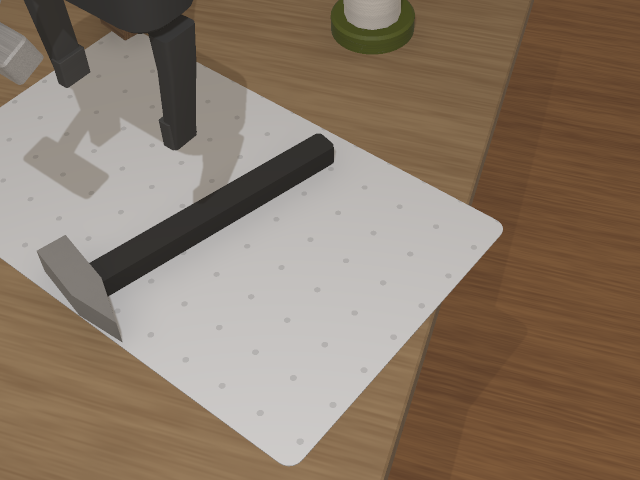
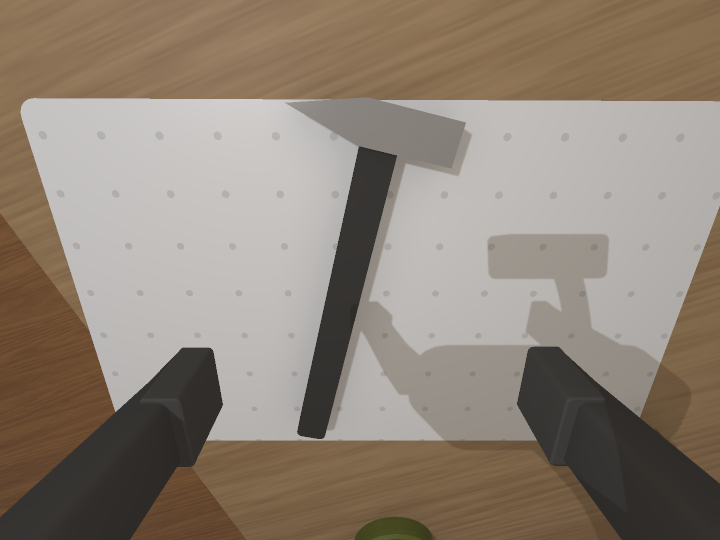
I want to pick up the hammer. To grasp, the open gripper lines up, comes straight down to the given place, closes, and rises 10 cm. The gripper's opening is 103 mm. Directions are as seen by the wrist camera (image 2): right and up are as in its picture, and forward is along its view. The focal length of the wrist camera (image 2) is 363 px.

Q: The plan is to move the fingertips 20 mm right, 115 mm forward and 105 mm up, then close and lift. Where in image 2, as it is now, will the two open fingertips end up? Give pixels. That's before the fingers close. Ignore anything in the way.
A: [318, 165] and [474, 165]

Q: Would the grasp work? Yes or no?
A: Yes
